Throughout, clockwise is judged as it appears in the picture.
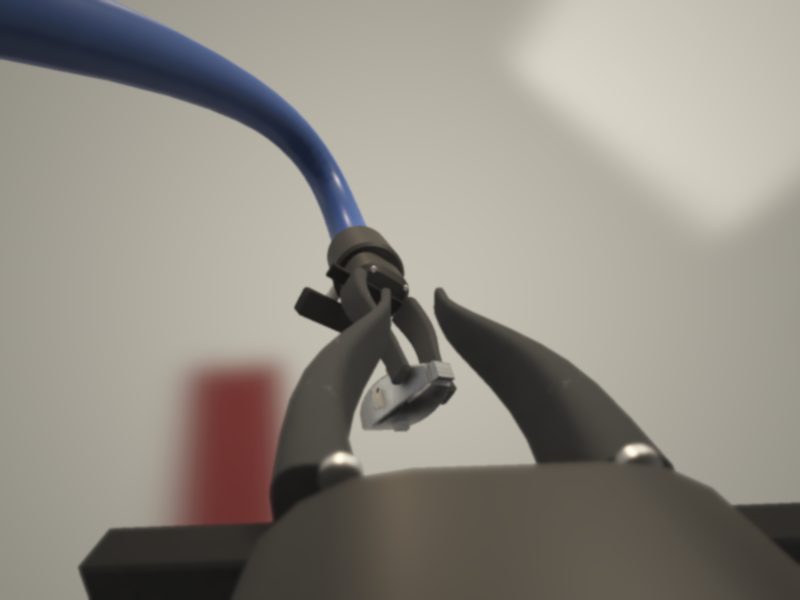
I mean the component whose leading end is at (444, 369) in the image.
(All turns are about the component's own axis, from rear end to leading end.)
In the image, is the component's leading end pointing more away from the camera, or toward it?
Toward
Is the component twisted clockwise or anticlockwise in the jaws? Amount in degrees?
Anticlockwise, 16°
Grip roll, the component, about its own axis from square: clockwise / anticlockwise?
Anticlockwise
